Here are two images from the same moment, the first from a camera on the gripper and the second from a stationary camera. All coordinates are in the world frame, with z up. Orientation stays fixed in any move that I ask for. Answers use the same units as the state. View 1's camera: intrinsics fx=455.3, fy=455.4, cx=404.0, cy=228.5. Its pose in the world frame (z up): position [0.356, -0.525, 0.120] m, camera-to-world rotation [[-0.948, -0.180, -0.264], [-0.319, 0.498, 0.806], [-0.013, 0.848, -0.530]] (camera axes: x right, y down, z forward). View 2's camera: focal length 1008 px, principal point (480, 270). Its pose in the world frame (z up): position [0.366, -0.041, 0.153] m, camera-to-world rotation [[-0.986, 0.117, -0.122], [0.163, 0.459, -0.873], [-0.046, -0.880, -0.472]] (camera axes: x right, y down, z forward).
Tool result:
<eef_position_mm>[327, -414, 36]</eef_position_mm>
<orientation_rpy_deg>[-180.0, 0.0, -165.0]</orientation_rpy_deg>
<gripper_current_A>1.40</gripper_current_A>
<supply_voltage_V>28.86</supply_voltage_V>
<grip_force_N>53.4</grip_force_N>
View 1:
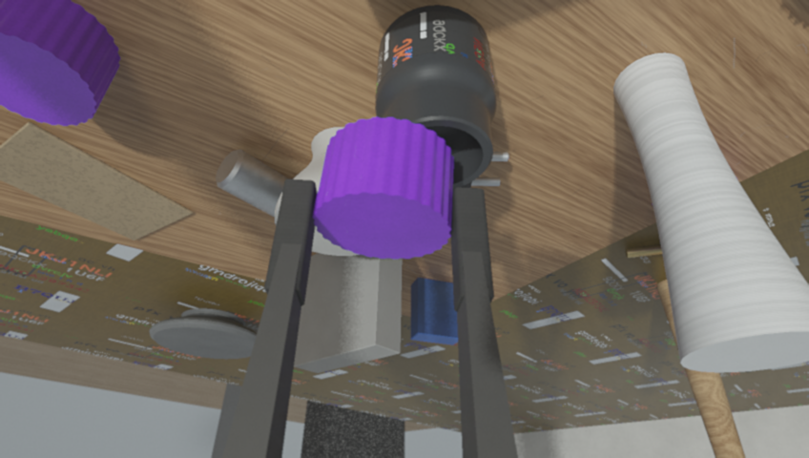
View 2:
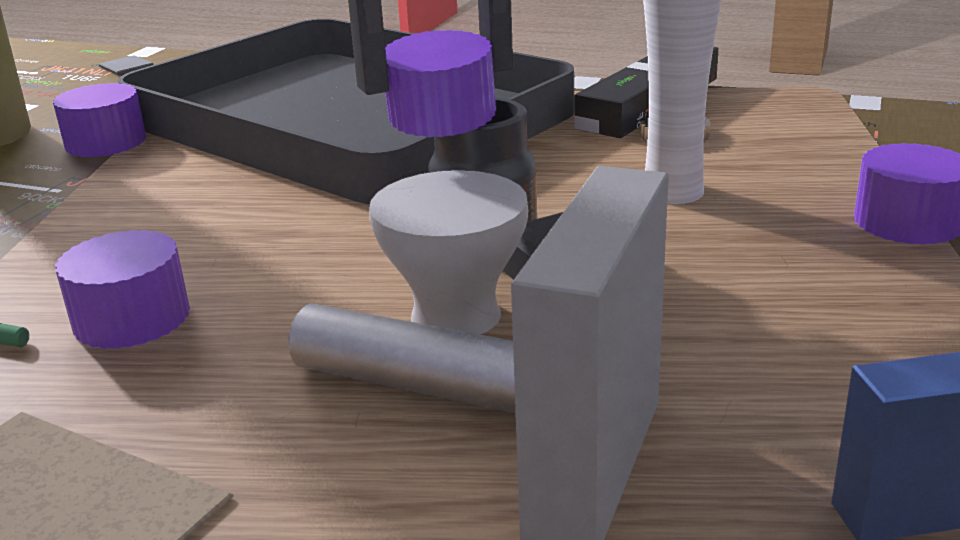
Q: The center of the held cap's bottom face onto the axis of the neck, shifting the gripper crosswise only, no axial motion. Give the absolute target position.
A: [312, -418, 36]

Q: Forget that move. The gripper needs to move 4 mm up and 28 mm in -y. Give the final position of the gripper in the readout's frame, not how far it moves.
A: [327, -442, 40]

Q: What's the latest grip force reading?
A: 53.4 N
